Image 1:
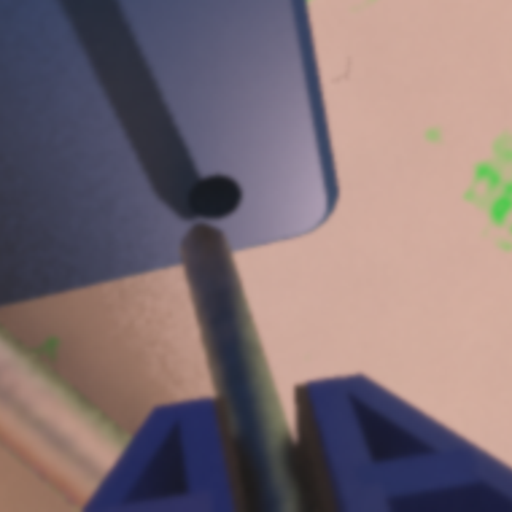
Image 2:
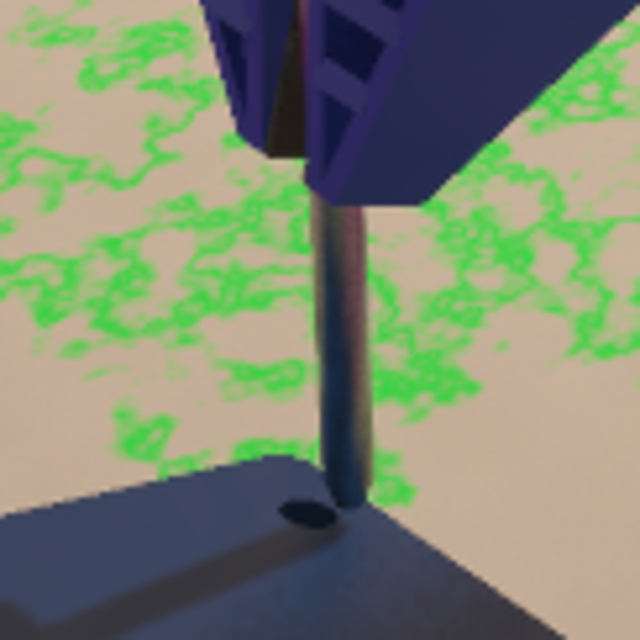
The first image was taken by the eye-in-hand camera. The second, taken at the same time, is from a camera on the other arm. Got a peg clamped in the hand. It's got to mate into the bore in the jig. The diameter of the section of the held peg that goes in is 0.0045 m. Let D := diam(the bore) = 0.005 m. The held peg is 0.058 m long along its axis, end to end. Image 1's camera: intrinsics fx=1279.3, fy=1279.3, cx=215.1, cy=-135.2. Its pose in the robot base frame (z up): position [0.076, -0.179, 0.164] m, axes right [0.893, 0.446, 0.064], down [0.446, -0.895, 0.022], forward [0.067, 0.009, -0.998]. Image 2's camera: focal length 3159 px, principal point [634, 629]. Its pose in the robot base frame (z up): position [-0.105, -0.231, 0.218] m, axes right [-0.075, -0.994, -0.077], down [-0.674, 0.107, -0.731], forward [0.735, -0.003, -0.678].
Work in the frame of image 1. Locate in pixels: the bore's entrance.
[215, 197]
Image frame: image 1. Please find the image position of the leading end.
[200, 234]
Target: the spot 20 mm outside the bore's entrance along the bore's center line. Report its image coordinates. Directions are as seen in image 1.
[250, 354]
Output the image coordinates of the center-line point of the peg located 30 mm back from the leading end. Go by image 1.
[258, 435]
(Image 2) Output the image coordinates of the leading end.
[349, 502]
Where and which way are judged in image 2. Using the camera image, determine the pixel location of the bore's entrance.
[308, 513]
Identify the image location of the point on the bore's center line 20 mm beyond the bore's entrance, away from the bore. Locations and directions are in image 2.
[343, 293]
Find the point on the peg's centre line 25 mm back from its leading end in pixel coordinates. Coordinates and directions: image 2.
[338, 233]
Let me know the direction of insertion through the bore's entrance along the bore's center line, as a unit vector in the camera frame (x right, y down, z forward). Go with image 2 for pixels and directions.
[-0.19, 0.86, 0.47]
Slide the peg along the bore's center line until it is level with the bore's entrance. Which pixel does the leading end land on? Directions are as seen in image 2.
[347, 519]
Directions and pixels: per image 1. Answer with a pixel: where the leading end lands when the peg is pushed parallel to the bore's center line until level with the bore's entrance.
[198, 224]
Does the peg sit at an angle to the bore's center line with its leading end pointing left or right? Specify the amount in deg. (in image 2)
Right, 10°
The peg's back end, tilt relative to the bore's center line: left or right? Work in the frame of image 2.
Left
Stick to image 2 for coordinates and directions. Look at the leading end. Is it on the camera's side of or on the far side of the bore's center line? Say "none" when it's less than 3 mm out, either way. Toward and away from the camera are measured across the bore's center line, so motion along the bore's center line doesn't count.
none
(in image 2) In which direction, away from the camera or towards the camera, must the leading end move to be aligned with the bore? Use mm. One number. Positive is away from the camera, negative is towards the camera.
-0.2
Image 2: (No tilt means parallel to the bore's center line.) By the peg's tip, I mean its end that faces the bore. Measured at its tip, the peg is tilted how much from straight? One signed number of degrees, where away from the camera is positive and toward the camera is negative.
+6°
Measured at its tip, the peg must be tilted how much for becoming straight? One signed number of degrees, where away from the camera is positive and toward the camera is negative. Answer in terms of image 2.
-6°
